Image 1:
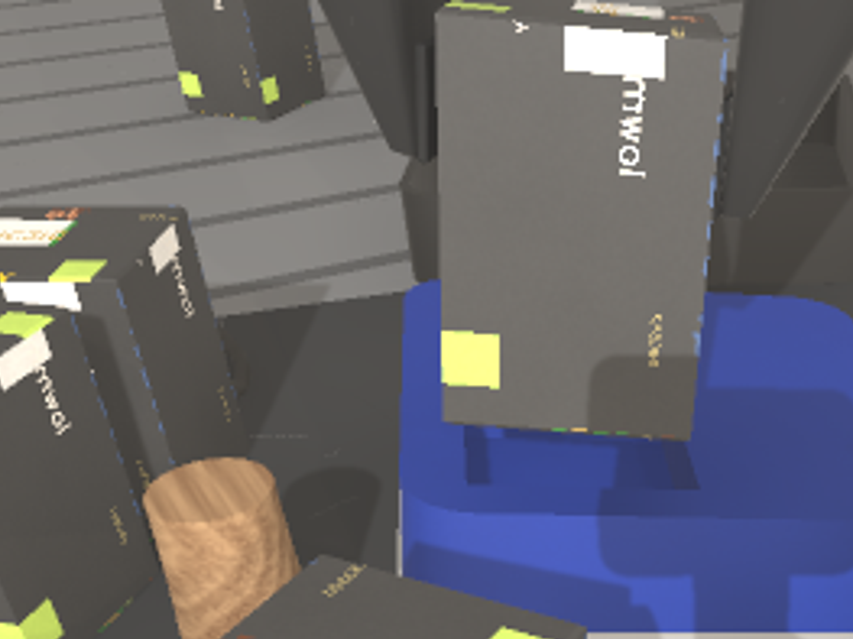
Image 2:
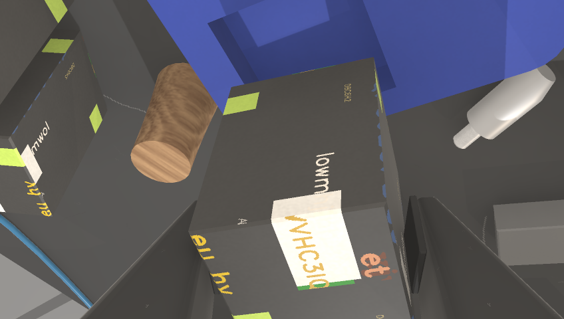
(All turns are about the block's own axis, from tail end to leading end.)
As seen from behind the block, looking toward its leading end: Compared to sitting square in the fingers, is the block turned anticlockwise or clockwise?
anticlockwise
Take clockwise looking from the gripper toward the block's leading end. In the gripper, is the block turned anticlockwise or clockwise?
anticlockwise
